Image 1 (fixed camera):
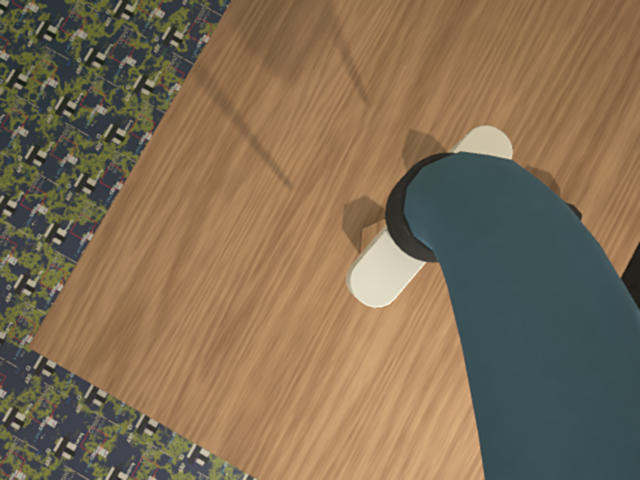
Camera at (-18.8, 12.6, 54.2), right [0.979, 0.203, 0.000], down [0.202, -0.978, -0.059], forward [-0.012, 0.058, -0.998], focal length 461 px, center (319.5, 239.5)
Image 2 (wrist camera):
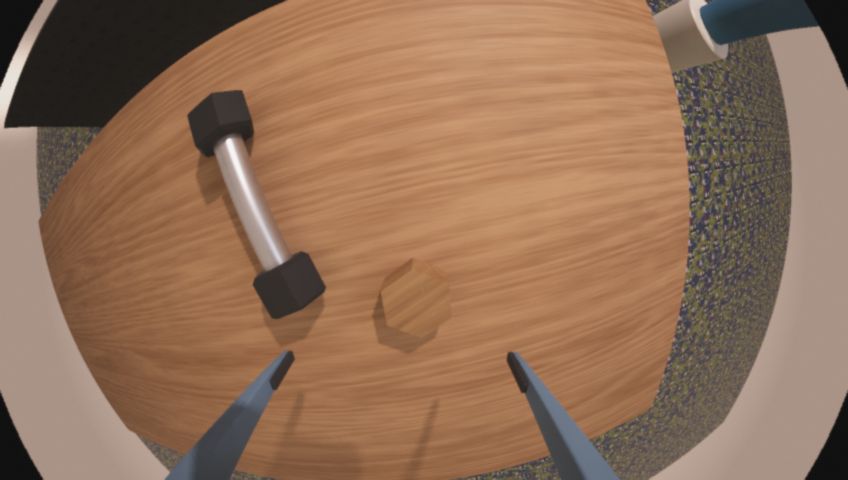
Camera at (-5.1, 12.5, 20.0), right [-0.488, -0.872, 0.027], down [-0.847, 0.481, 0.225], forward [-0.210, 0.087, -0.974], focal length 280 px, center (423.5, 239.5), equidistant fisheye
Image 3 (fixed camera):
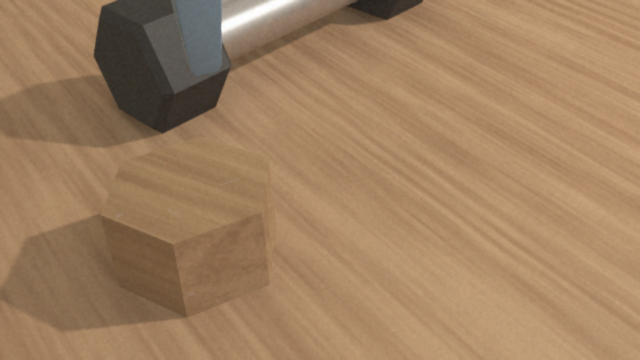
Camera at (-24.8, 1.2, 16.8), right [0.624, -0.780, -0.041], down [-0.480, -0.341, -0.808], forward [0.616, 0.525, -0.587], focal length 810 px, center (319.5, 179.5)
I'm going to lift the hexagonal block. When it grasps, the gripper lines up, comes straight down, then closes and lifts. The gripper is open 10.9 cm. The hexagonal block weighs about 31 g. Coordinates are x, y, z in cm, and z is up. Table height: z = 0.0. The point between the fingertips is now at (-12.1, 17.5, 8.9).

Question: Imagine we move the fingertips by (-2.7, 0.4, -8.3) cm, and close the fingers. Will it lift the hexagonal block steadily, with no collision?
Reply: No.
